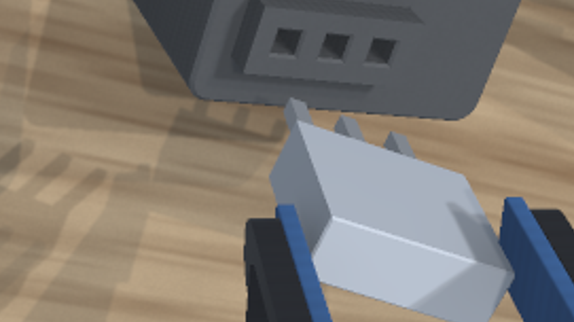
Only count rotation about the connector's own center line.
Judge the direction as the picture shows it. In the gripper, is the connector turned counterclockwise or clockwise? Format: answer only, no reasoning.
Clockwise
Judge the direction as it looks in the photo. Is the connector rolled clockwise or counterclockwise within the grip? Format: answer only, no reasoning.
Clockwise
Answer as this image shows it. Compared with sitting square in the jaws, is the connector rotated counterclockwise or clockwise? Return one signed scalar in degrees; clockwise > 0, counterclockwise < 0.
21
